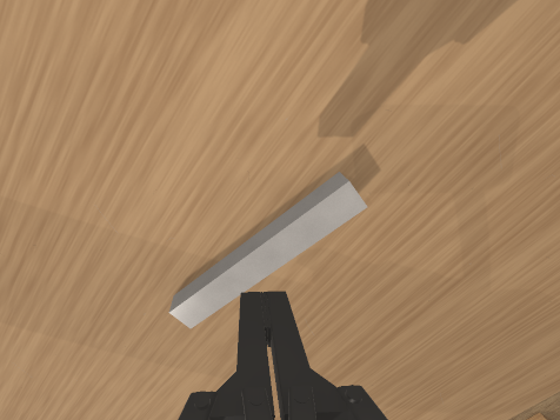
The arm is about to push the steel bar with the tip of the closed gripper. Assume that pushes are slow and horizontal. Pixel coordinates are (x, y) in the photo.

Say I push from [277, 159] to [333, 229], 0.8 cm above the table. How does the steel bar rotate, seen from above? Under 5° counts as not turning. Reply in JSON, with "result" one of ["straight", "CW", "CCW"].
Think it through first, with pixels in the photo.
In the photo, it goes mostly down.
The center of mass is at [258, 256].
The push's line passes right of the center of mass.
Pushing down, right of the center of mass, turns it clockwise.
Answer: {"result": "CW"}
